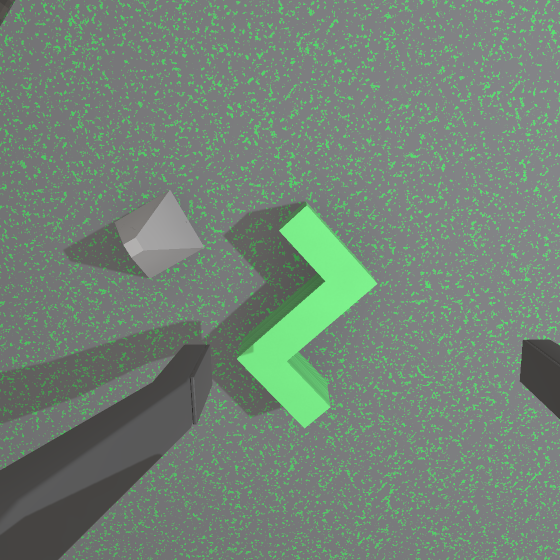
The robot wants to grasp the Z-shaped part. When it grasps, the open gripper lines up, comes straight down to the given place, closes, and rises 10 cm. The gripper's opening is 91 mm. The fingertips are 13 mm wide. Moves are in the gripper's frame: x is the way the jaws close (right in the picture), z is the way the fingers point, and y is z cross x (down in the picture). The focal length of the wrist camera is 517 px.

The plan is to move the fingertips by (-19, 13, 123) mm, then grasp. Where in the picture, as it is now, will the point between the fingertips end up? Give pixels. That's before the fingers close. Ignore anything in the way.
(299, 301)

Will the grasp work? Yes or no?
Yes

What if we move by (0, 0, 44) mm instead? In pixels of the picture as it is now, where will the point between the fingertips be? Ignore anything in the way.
(349, 320)

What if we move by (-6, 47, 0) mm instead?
(343, 503)
